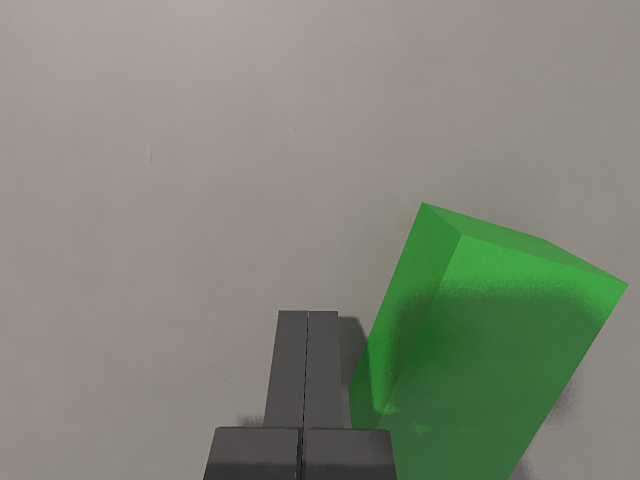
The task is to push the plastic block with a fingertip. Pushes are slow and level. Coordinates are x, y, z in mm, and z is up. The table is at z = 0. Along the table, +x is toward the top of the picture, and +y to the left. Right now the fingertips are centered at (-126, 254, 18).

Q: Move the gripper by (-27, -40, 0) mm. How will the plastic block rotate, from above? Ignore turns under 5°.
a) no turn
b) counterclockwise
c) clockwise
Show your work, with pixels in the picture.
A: The push goes from (308, 316) to (415, 380).
In the picture, it goes mostly right.
The center of mass is at (456, 348). Projected to the push's height, it's at (454, 344).
The push's line passes below the center of mass.
Pushing right, below the center of mass, turns it counterclockwise.
Answer: b
